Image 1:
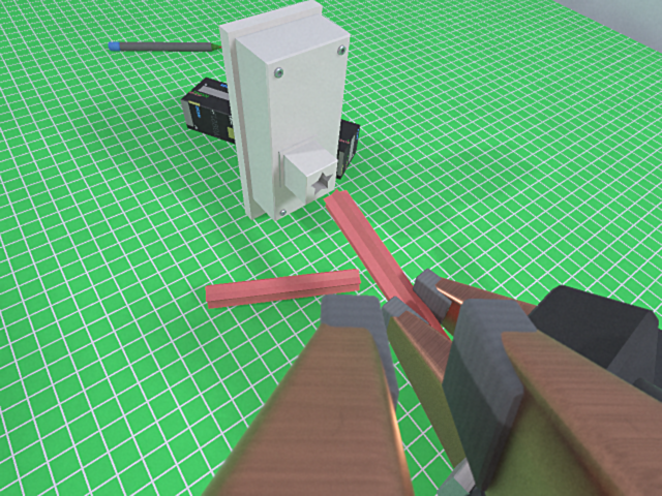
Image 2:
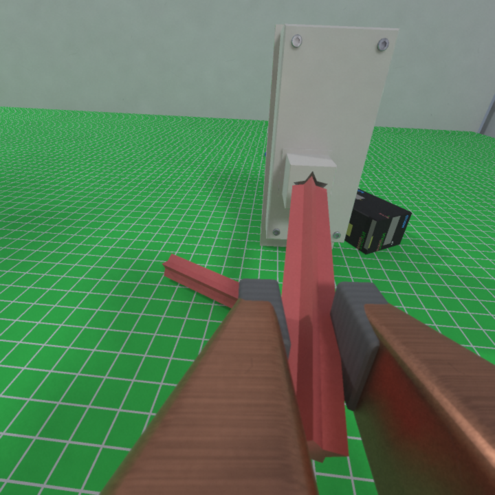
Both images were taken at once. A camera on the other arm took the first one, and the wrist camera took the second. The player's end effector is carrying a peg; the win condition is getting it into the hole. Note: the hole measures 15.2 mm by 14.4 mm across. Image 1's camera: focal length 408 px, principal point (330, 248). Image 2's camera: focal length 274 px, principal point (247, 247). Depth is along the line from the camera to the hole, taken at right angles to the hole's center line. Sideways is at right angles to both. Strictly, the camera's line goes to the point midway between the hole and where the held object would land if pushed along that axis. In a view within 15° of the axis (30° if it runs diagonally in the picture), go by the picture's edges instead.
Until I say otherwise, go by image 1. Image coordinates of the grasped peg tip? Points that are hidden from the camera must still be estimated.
(334, 197)
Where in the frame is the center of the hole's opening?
(321, 183)
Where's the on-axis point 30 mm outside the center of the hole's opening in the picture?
(360, 219)
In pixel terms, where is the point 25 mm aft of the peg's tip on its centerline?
(361, 237)
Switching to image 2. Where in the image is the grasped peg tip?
(308, 192)
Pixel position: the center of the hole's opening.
(309, 188)
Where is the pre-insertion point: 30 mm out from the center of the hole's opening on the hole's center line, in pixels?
(322, 218)
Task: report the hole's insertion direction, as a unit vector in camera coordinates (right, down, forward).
[0.04, -0.53, 0.84]
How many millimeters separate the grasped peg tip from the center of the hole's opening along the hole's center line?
13.4 mm
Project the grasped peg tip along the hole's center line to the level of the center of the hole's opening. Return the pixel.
(303, 181)
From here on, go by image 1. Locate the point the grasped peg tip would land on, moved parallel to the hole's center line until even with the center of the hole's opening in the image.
(317, 181)
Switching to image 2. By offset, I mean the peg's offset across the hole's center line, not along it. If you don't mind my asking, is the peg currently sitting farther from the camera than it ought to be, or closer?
closer
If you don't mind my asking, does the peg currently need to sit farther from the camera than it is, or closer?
farther
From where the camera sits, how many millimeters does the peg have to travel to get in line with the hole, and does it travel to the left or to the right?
1.1 mm, to the right
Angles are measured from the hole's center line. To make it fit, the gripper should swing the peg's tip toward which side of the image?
Left
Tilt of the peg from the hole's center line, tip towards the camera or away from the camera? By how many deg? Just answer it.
5 deg towards
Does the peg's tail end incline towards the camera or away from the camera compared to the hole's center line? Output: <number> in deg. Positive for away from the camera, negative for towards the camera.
5
